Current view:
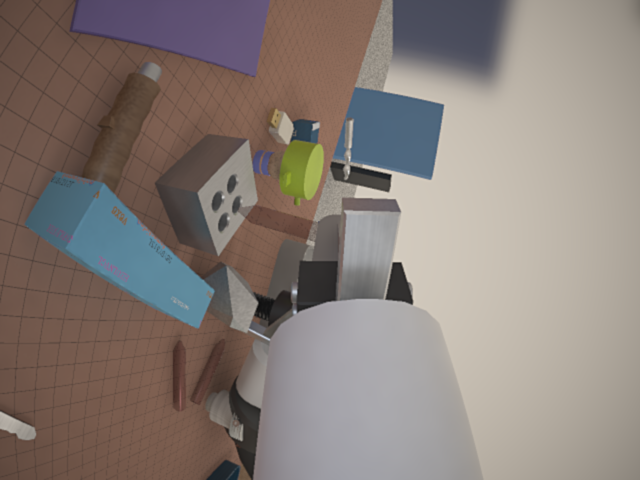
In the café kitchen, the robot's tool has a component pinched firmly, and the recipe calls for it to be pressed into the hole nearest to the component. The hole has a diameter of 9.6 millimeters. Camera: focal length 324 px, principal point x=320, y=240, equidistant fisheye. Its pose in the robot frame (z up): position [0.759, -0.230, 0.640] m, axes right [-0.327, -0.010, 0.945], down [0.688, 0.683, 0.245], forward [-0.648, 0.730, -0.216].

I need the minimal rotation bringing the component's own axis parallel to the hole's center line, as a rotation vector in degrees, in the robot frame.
[6, 3, 0]
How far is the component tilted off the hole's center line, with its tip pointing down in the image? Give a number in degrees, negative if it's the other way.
-2
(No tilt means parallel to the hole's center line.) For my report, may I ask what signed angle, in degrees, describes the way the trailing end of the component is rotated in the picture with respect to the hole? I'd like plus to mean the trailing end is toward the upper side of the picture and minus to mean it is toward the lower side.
-2°
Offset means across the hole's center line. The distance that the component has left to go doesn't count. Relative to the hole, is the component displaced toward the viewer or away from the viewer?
Toward the viewer
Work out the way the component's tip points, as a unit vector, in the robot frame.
[0.05, -0.10, -0.99]
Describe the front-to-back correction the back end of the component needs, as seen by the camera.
Leaning toward the camera
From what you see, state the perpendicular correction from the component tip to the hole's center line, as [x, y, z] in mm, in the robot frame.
[-2.3, 0.5, 0.0]
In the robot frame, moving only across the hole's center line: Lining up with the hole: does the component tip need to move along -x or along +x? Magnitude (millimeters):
2.3 mm -x
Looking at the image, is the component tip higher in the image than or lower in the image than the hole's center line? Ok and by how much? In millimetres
1.3 mm lower
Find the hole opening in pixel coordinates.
x=218, y=201
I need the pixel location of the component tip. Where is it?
x=239, y=209
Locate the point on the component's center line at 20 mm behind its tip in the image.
x=279, y=221
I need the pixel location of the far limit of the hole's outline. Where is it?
x=222, y=203
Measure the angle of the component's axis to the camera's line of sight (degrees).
68
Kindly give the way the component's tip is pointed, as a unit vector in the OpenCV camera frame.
[-0.95, -0.28, 0.11]
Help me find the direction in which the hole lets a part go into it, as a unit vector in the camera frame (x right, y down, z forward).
[-0.95, -0.25, 0.22]
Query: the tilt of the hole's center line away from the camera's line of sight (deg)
58
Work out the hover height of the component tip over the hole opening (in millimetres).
13.4
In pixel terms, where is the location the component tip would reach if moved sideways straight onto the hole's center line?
x=241, y=207
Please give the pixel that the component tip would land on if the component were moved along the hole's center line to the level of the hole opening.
x=215, y=204
